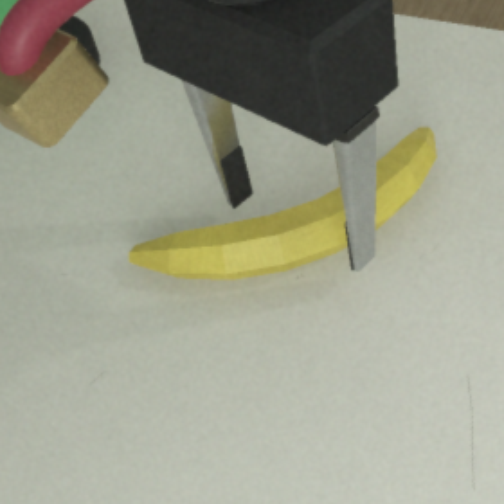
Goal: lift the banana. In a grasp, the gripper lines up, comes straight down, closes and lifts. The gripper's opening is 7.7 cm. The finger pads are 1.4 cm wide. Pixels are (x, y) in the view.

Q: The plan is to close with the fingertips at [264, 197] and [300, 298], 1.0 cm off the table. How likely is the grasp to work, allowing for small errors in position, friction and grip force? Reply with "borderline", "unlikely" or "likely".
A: likely
